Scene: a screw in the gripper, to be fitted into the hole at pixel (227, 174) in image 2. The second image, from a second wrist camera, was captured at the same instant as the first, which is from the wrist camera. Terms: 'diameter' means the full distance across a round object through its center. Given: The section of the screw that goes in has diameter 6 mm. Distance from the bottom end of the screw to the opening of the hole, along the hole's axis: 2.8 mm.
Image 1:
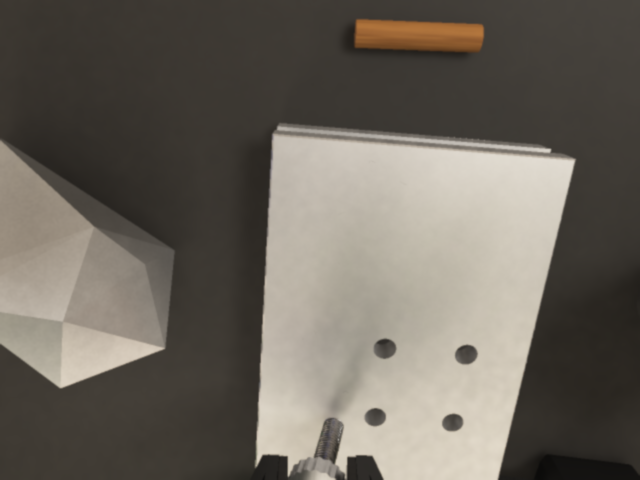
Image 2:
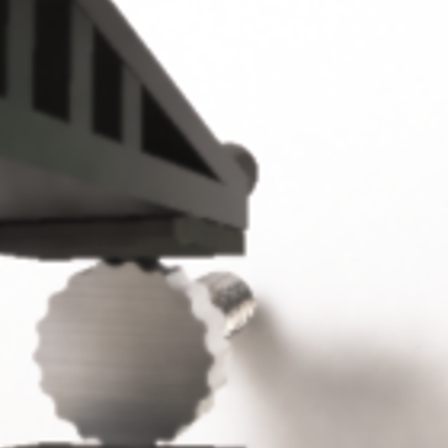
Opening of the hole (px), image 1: x=375, y=417
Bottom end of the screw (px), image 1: x=333, y=425
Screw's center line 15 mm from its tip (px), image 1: x=323, y=463
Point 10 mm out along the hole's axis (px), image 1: x=378, y=441
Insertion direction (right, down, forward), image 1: [0.00, -0.33, 0.95]
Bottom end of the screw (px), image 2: x=223, y=301
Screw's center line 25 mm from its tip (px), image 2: x=121, y=357
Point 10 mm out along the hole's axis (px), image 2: x=191, y=160
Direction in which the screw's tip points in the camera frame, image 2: [0.28, -0.20, 0.94]
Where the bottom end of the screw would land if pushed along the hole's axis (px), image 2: x=233, y=302
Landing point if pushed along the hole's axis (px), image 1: x=333, y=418
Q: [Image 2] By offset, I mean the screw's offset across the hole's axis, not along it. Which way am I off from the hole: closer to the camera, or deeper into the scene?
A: Closer to the camera.
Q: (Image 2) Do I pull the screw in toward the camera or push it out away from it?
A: Push it out away from the camera, 4 mm.
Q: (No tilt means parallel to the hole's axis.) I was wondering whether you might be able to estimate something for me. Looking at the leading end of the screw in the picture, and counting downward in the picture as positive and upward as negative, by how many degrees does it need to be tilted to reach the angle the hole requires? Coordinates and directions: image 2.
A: +11°
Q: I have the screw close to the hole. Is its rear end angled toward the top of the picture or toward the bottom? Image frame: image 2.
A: Bottom
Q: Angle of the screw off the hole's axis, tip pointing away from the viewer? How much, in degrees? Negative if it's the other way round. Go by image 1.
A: 1
